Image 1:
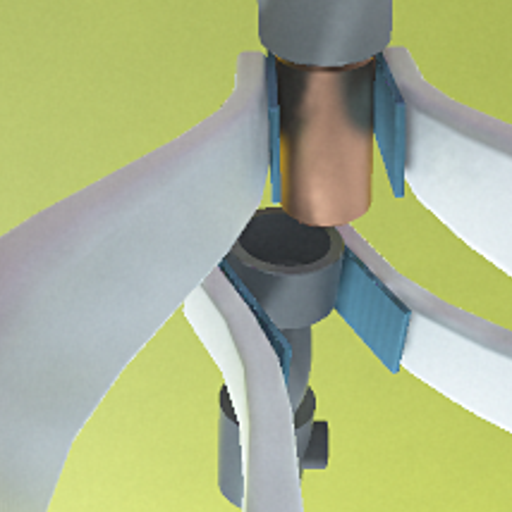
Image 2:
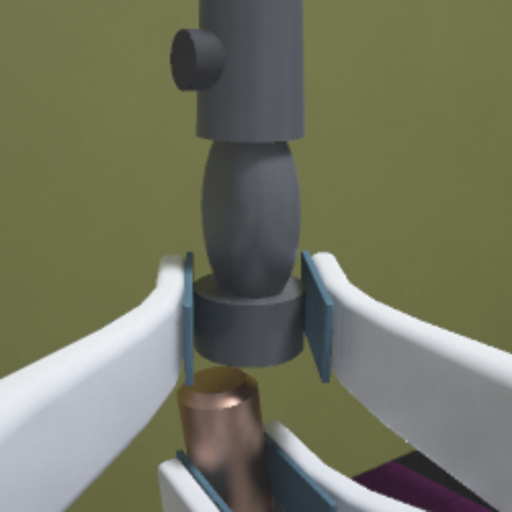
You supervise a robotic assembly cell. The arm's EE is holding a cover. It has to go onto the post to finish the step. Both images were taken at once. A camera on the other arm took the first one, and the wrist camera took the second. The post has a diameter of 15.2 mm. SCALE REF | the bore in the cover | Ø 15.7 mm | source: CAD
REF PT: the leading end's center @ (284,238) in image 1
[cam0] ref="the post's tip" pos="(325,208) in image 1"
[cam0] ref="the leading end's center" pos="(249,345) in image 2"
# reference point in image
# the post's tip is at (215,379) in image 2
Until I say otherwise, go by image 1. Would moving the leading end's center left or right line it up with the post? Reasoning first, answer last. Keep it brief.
Leading end at (284,238), post at (325,208)
Gap along the axis ≈ 5.1 mm
Pushed straight on, it lands at (283,214)
Its miss has a component of 42.2 px left
Scale that way ≈ 6.05 px/mm
Offset = 42.2 / 6.05 = 7.0 mm
=> Right

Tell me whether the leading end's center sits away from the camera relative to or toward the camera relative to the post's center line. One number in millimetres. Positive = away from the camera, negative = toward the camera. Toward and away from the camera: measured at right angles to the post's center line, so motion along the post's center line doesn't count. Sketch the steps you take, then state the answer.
Image 1: leading end at (284,238), post at (325,208)
Image 2: leading end at (249,345), post at (215,379)
Let g be the gap along the axis, d the offset away from image 1's camera, and s the offset to the right in image 1
s ≈ -7.0 mm
In image 1 it looks 5.2 mm out along the axis: 0.81 g - 0.59 d - 0.02 s = 5.2
In image 2 it looks 5.3 mm out along the axis: 0.9 g + 0.4 d - 0.19 s = 5.3
Solving: g = 5.1 mm, d = -1.6 mm
=> -1.6

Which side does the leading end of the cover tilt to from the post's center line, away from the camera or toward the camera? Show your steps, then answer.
Leading end at (284,238)
10 mm back along its center line: (279,284)
If it were straight, that would be at (286,283)
The difference has a component of 1.8 px toward the camera
At about 3.67 px/mm, that's 1.8 / 3.67 = 0.5 mm
Its tail end leans asin(0.5 / 10) = 3° that way, so its leading end points away from the camera
=> Away

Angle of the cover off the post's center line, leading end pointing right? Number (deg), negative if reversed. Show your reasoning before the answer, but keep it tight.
Leading end at (284,238)
10 mm back along its center line: (279,284)
If it were straight, that would be at (286,283)
The difference has a component of 6.5 px left
At about 5.76 px/mm, that's 6.5 / 5.76 = 1.1 mm
Its tail end leans asin(1.1 / 10) = 6° that way, so its leading end points right
=> 6
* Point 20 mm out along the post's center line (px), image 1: (326,297)
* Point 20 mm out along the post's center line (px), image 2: (200,278)
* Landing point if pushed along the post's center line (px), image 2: (252,370)
